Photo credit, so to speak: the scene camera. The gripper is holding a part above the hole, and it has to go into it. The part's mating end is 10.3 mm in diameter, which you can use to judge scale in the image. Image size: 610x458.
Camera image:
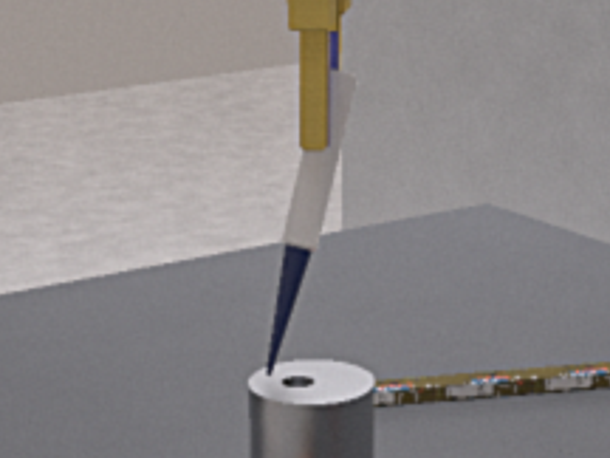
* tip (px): (268, 375)
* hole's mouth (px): (298, 381)
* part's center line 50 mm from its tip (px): (300, 240)
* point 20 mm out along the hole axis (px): (297, 329)
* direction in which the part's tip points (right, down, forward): [-0.22, 0.96, 0.18]
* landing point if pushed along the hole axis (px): (268, 382)
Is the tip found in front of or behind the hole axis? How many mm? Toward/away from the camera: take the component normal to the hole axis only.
Hard to tell from this view: probably between 5.0 mm in front and 8.0 mm behind. A closer look or another angle would help.
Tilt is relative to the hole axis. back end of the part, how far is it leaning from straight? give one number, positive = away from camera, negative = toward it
+16.1°
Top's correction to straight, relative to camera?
16.1° toward the camera.
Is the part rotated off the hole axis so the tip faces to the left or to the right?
left
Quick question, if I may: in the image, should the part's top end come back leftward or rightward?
It should come back 14.1° leftward.
